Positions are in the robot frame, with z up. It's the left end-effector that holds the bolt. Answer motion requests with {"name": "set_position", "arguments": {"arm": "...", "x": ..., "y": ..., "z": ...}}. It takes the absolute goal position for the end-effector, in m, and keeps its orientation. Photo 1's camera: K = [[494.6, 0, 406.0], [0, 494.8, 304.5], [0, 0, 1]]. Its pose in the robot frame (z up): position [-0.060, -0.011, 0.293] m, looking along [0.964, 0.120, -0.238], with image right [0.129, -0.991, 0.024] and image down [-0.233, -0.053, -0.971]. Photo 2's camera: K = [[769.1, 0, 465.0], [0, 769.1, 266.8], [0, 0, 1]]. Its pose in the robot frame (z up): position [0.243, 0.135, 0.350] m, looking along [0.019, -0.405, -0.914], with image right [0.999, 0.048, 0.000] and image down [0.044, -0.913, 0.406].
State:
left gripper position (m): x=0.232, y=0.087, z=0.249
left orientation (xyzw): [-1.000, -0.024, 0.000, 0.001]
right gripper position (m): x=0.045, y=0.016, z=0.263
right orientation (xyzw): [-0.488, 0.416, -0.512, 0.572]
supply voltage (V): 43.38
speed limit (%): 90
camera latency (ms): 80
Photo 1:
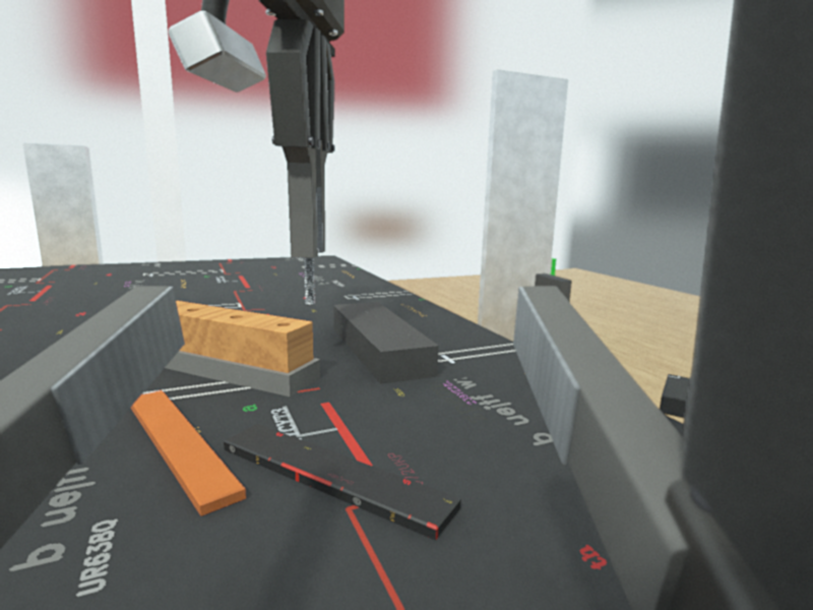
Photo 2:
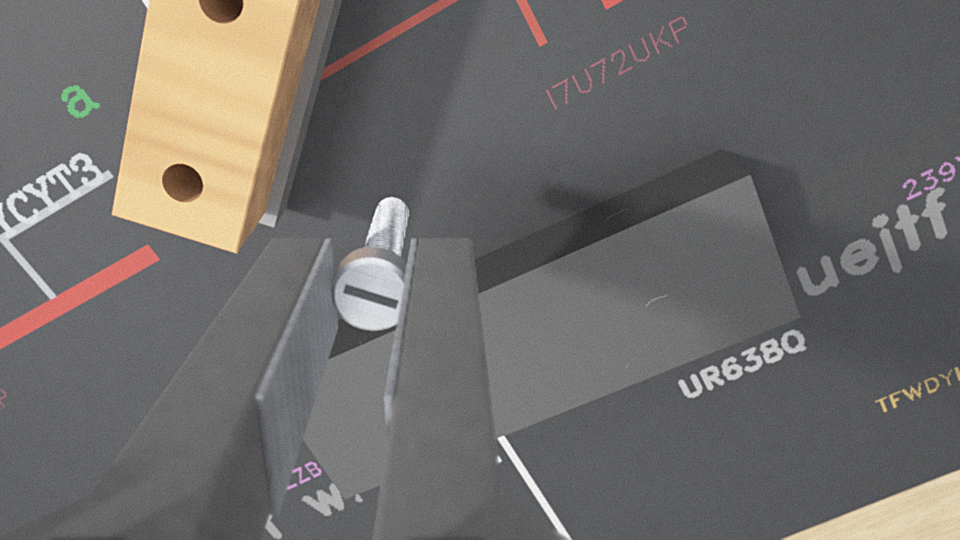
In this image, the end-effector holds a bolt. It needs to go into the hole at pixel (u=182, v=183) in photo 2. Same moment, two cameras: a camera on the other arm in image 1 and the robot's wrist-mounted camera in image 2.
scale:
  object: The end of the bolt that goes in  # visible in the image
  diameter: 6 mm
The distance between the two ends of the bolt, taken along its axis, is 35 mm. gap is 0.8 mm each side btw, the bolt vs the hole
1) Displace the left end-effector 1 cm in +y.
{"name": "set_position", "arguments": {"arm": "left", "x": 0.232, "y": 0.097, "z": 0.249}}
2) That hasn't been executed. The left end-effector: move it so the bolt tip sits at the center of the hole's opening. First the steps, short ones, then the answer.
Now at x=0.232, y=0.087, z=0.249
Move by x=-0.039, y=0.003, z=-0.003
x: 0.232 - 0.039 = 0.193
y: 0.087 + 0.003 = 0.090
z: 0.249 - 0.003 = 0.246
Answer: {"name": "set_position", "arguments": {"arm": "left", "x": 0.193, "y": 0.090, "z": 0.246}}
